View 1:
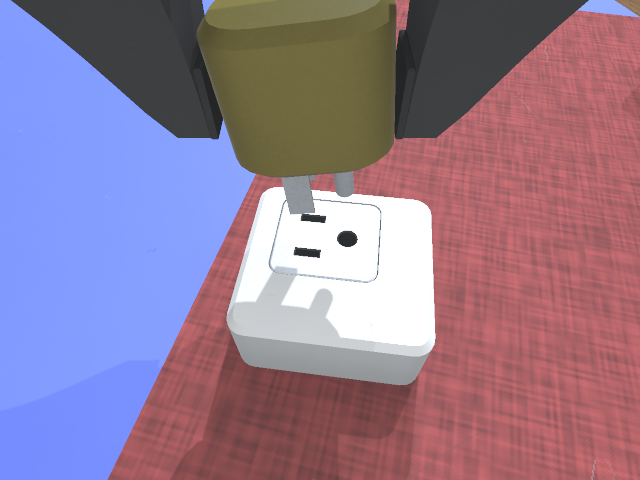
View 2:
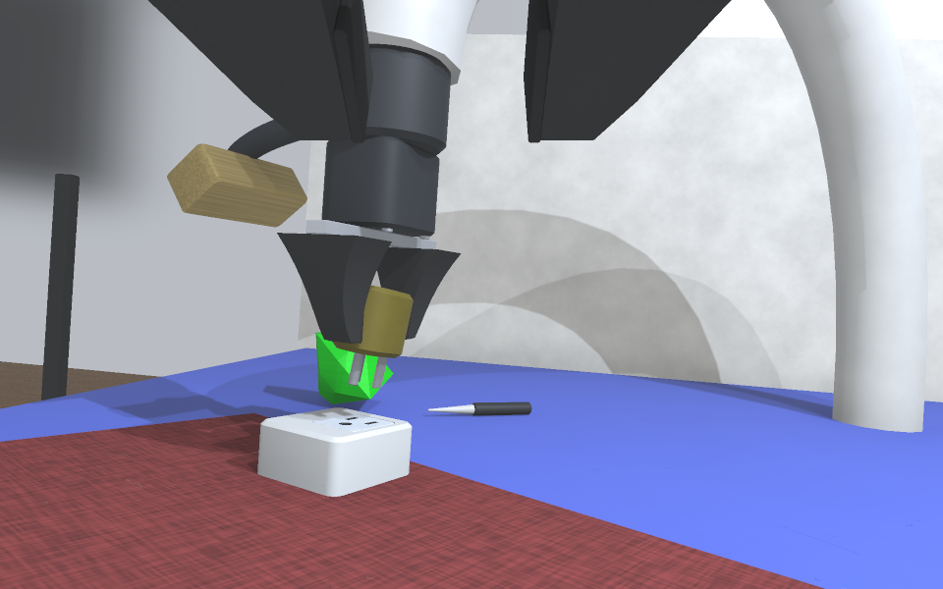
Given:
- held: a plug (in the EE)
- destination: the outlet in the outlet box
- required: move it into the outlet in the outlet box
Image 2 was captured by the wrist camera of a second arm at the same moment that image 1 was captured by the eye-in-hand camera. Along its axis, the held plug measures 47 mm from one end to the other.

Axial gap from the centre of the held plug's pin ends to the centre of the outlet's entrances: 17.8 mm
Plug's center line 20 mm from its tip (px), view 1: (313, 129)

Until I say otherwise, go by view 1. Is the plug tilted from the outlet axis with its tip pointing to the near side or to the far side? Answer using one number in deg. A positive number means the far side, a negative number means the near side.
-6

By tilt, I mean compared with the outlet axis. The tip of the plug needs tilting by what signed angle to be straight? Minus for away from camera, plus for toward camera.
-6°
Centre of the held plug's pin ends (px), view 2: (359, 385)

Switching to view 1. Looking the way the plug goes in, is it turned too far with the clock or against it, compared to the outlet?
Against it

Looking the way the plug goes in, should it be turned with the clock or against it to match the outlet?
With it

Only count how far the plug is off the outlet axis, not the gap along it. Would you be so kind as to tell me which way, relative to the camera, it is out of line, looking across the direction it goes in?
Away from the camera

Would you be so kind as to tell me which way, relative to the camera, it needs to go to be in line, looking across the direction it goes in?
Toward the camera
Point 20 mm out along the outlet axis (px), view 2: (356, 380)
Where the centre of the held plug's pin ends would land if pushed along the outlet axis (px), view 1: (322, 234)
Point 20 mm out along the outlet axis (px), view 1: (328, 190)
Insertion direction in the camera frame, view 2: [-0.07, 1.00, 0.01]
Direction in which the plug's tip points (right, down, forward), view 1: [0.11, 0.67, 0.73]
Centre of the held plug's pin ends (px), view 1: (322, 194)

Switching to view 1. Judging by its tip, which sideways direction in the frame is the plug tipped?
Right
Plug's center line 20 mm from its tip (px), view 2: (368, 344)
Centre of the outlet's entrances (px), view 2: (354, 422)
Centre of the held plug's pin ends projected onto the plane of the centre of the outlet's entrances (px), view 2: (357, 421)
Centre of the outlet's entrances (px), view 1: (327, 236)

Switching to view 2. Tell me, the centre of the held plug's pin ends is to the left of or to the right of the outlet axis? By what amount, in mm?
1.4 mm right

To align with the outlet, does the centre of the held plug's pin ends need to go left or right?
Left
